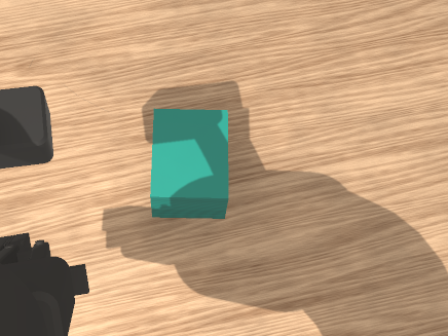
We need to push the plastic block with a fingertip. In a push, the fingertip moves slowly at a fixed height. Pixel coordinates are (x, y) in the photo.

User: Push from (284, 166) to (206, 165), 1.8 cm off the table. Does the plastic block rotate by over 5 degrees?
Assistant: No.
